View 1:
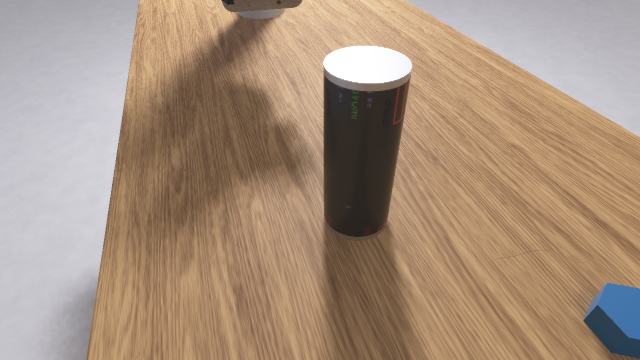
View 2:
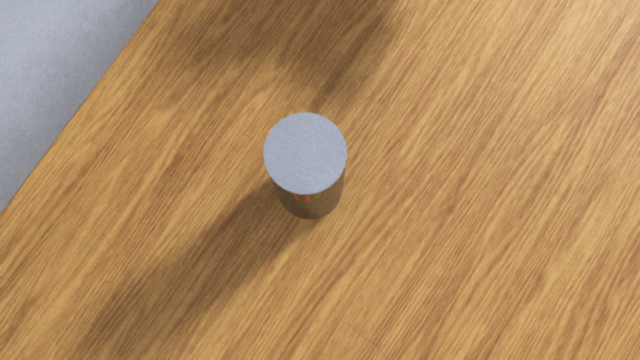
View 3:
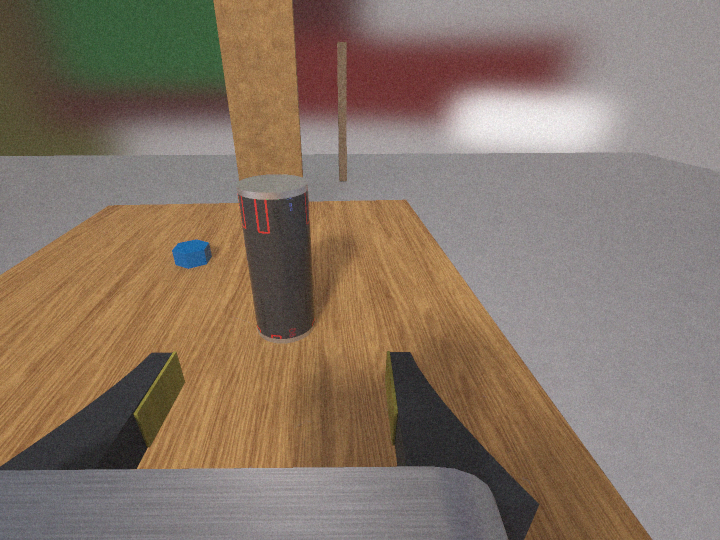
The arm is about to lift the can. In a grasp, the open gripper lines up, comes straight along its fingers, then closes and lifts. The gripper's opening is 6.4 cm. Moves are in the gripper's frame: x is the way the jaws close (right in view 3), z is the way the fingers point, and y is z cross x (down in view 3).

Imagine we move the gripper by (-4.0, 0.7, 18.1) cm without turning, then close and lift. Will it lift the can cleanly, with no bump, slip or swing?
Yes.

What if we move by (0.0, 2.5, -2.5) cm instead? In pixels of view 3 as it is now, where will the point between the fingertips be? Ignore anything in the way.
(277, 493)

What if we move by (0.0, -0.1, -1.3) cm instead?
(276, 397)

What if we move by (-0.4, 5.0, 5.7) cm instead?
(301, 362)

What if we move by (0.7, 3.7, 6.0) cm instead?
(323, 337)

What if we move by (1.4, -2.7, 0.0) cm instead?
(324, 294)

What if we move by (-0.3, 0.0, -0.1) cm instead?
(273, 368)

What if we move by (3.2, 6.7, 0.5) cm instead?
(377, 478)

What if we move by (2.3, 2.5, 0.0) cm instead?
(355, 420)
